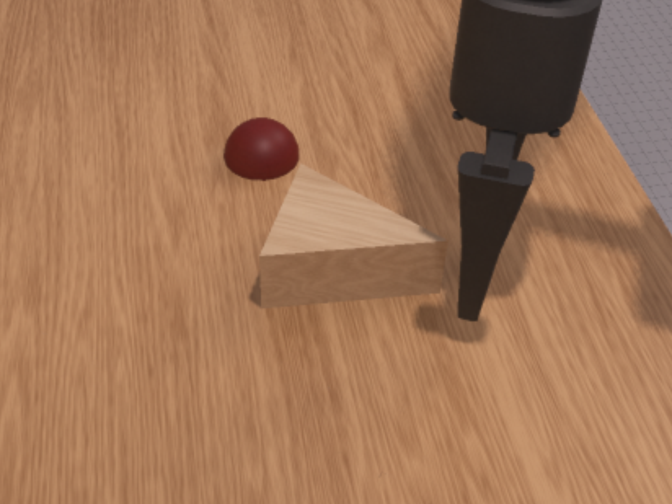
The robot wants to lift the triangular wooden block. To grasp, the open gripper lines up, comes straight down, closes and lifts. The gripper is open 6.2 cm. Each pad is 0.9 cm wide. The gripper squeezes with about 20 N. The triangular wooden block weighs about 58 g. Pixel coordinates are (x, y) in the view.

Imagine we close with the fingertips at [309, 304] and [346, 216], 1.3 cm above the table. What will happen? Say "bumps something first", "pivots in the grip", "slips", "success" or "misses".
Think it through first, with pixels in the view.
Way in: clear.
The fingers overlap it by 2.3 cm from their tips.
Width at the pads: 4.9 cm
Once gripped, the pads press on it about 25° from head-on.
Weight: about 58 g
Center of mass: [334, 245], 0.2 cm horizontally from the middle of where it's gripped
The pads can hold that.
Answer: success
